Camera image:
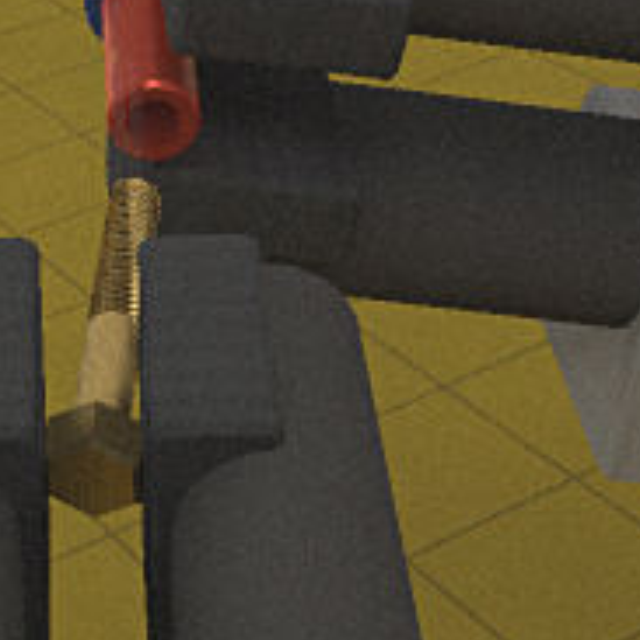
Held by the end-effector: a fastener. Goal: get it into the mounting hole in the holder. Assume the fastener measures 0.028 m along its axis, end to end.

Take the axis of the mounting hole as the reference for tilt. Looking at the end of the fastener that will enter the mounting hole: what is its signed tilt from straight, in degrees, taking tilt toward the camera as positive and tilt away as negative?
4.3°
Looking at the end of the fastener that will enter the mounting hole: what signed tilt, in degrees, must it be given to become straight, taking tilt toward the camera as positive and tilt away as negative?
-4.3°
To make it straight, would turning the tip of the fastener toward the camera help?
No
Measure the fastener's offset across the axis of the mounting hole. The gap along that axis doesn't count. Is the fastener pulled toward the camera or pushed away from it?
pushed
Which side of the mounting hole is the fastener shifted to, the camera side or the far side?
The far side, 1.7 mm.
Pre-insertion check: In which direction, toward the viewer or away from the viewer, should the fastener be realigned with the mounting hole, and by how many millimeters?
Toward the viewer, 1.7 mm
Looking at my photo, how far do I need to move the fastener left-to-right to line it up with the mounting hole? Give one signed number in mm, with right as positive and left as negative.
+1.9 mm
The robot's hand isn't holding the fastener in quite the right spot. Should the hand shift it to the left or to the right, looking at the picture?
It should shift it to the right.
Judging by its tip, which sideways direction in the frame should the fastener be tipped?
Left
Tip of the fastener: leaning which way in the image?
Right
